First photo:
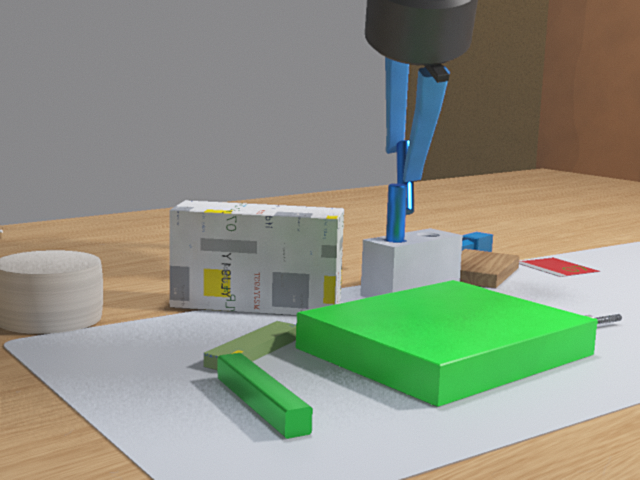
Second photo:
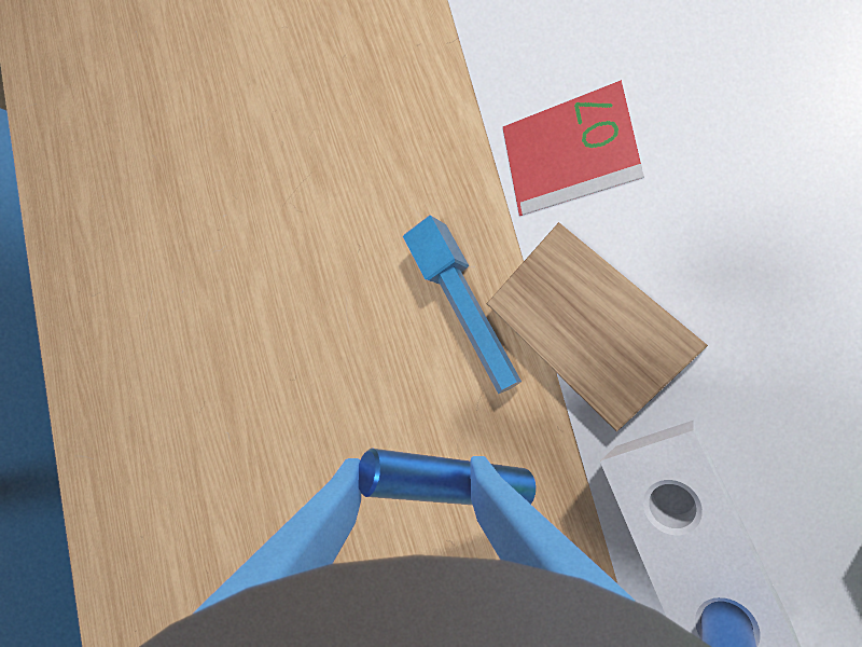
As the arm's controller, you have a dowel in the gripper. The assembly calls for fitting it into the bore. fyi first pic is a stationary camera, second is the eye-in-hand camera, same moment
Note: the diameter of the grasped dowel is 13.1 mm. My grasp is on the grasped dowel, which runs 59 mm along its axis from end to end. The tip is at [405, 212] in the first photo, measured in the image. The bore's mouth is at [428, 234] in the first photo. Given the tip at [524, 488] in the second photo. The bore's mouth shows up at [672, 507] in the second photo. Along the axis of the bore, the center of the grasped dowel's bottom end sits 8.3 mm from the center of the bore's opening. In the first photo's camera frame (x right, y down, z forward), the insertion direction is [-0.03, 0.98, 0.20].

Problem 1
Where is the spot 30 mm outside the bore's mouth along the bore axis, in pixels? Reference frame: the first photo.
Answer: [430, 193]
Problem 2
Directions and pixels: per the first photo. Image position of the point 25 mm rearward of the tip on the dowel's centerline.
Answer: [405, 182]
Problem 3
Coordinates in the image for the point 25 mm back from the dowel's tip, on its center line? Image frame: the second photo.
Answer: [463, 482]
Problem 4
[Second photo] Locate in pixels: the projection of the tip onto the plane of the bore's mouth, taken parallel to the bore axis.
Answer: [530, 483]
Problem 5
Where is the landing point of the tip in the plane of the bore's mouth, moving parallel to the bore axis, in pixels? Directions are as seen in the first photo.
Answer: [405, 223]
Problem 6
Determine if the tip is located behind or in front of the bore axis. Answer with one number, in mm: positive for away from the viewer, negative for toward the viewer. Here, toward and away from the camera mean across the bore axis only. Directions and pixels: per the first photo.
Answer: 41.0
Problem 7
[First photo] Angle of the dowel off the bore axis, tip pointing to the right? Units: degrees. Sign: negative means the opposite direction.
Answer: 4
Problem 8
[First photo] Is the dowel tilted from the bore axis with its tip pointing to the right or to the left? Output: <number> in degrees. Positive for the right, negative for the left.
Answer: 4
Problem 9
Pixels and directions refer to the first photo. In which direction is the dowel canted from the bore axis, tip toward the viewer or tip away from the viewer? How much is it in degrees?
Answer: 33 deg toward
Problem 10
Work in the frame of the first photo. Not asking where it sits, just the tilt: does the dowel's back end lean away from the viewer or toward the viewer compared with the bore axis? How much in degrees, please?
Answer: 33 deg away
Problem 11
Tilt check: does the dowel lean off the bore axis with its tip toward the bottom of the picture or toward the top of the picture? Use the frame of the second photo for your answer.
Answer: Down
